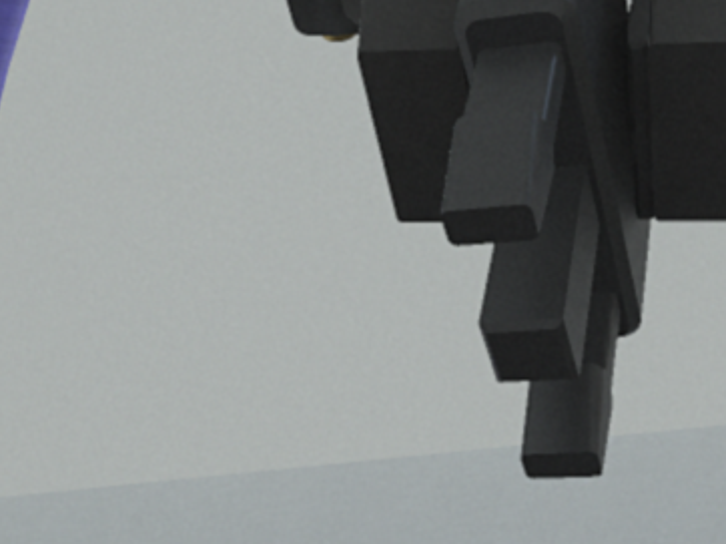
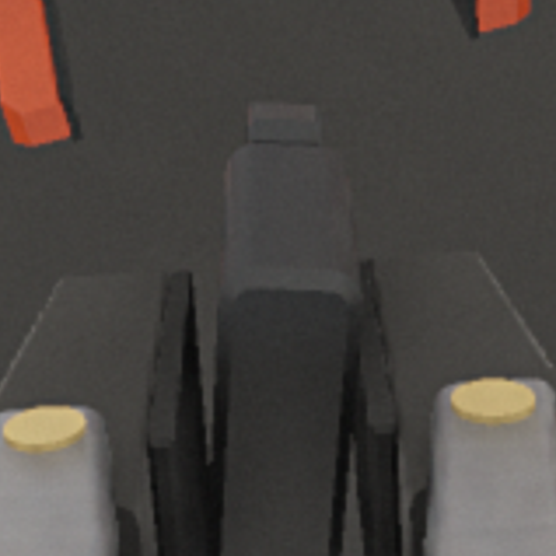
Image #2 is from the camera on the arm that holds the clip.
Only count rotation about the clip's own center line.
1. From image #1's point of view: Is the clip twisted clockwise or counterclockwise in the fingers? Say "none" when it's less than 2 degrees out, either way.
Counterclockwise

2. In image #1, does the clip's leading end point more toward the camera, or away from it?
Toward
